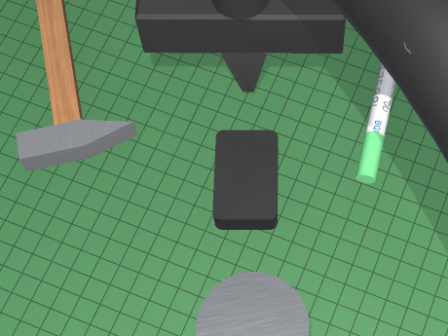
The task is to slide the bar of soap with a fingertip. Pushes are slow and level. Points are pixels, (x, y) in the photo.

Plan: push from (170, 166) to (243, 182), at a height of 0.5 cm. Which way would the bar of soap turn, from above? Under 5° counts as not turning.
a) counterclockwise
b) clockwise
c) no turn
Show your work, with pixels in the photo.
In the photo, it goes mostly right.
The center of mass is at (246, 179).
The push's line passes through the center of mass.
Pushing right, through the center of mass, slides it with almost no turn.
Answer: c
